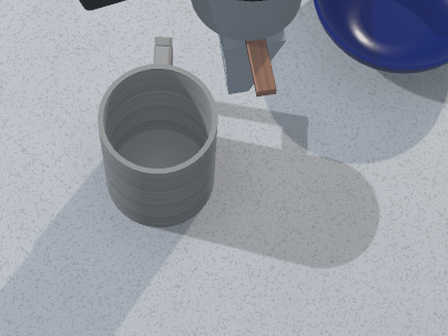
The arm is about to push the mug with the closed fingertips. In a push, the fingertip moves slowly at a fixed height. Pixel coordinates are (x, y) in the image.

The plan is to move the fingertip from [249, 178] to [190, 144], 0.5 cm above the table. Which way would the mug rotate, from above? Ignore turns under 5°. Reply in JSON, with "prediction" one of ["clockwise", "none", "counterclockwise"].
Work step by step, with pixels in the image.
In the image, it goes mostly left.
The center of mass is at [159, 144]. Projected to the push's height, it's at [160, 165].
The push's line passes above the center of mass.
Pushing left, above the center of mass, turns it counterclockwise.
Answer: {"prediction": "counterclockwise"}
